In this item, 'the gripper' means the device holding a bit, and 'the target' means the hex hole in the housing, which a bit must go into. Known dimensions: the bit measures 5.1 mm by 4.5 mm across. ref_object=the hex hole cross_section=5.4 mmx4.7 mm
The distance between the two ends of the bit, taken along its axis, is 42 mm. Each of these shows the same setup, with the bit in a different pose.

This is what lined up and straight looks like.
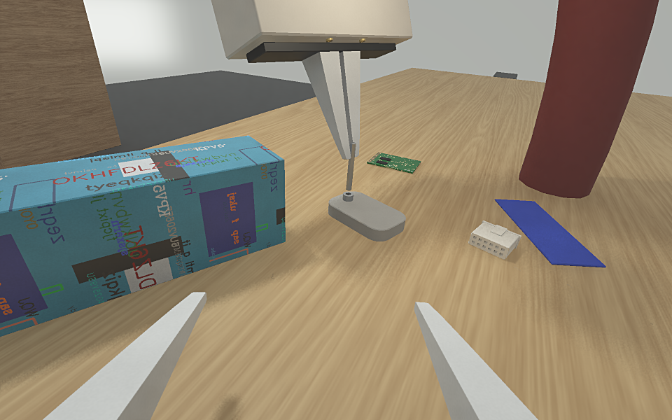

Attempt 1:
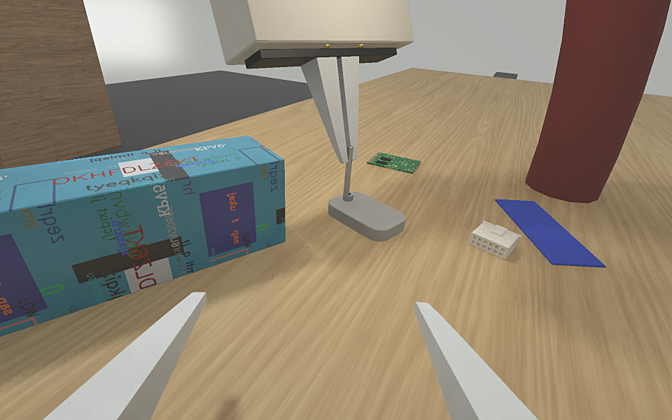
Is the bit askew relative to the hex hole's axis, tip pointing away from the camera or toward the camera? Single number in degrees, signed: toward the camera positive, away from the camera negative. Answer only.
6
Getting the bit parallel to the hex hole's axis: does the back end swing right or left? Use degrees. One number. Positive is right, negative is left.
0
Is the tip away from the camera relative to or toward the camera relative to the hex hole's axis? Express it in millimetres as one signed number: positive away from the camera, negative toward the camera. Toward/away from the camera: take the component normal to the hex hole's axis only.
-1.7
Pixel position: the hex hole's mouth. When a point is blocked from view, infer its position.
[348, 193]

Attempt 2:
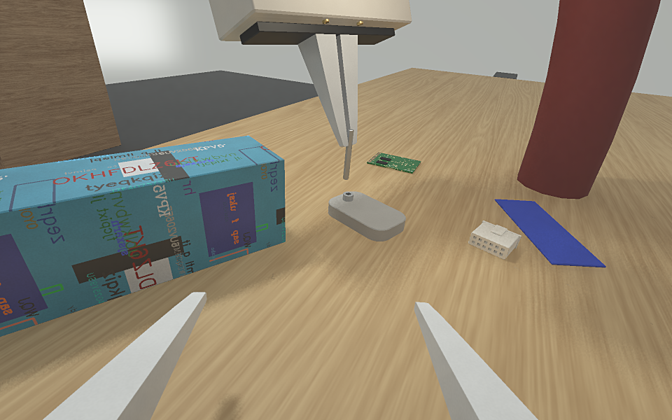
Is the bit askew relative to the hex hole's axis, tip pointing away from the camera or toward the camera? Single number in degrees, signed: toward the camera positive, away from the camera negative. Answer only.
1
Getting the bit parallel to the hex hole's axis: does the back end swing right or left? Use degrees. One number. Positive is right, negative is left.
-1
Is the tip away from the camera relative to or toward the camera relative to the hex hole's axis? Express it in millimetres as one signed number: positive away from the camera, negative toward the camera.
-2.7
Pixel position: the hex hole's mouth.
[348, 193]

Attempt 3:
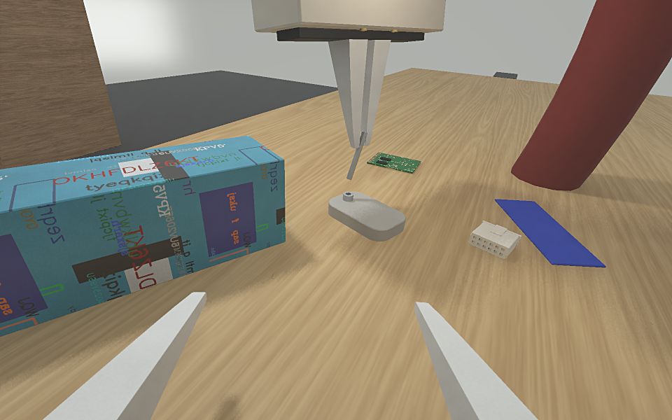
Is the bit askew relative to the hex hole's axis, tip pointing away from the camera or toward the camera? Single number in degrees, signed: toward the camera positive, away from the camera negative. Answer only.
14
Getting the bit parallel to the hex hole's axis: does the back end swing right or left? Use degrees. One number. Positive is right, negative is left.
-13
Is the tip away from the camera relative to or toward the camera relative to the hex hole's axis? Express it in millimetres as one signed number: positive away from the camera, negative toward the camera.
3.5
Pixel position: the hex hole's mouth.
[348, 193]

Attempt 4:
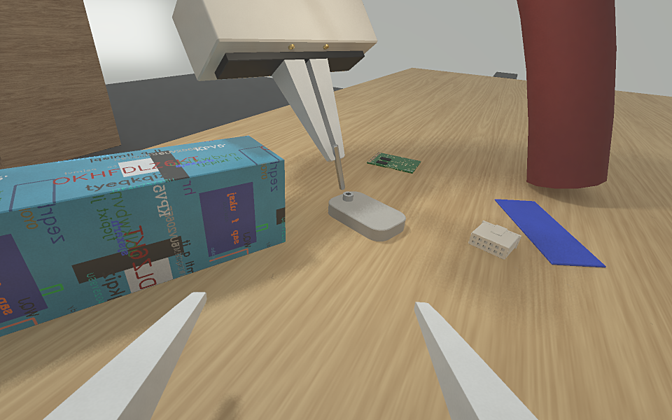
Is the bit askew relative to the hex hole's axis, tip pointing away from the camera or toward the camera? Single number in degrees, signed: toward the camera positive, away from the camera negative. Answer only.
-11
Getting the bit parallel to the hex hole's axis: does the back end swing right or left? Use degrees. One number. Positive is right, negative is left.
12
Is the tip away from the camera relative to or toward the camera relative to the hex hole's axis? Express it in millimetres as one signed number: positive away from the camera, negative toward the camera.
-2.3
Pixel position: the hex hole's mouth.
[348, 193]

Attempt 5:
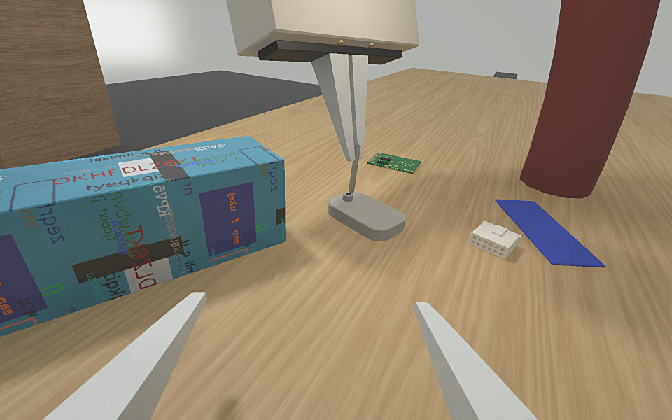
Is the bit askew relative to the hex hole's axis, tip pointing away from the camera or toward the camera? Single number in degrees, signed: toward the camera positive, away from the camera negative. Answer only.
2
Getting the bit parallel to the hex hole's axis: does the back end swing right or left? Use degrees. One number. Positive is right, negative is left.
-2
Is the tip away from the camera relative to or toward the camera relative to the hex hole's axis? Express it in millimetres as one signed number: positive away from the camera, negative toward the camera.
0.6
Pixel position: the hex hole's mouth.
[348, 193]
